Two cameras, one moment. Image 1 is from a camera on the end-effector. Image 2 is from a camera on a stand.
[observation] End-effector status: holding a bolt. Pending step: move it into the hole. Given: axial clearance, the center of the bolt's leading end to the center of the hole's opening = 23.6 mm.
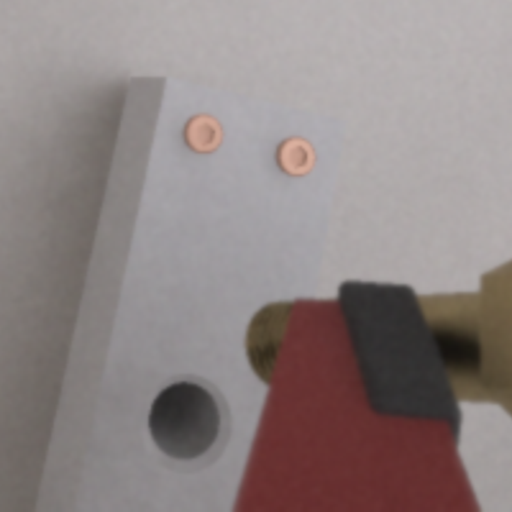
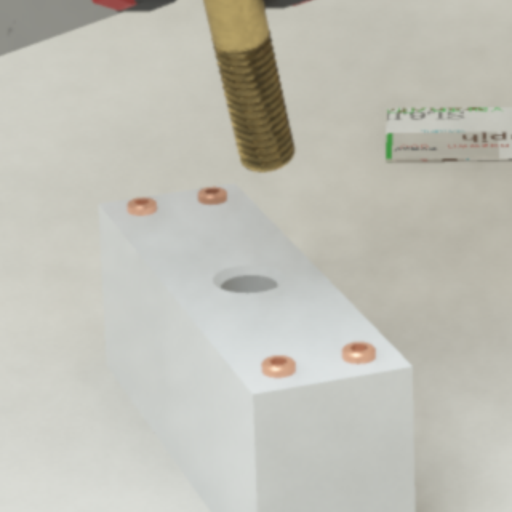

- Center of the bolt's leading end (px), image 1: (278,345)
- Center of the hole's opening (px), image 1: (186,423)
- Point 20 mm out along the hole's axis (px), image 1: (229,483)
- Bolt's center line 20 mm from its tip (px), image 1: (412,346)
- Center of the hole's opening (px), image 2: (249,278)
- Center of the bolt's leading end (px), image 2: (267,155)
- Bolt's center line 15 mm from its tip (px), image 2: (248,69)
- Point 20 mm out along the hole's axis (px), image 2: (244,147)
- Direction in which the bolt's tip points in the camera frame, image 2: [0.18, 0.81, 0.56]
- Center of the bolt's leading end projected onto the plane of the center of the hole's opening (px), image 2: (273,315)
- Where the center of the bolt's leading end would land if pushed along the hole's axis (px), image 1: (220,300)
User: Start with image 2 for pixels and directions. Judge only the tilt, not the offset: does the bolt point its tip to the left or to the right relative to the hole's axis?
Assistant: Right
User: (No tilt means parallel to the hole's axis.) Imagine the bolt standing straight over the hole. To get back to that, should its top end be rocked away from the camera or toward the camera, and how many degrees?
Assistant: Away from the camera, 18.4 degrees.
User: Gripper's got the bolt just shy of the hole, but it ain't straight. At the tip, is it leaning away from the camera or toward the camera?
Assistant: Away
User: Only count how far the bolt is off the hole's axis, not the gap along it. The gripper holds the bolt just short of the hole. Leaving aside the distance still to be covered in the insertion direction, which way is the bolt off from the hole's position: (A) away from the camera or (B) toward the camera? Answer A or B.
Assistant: B
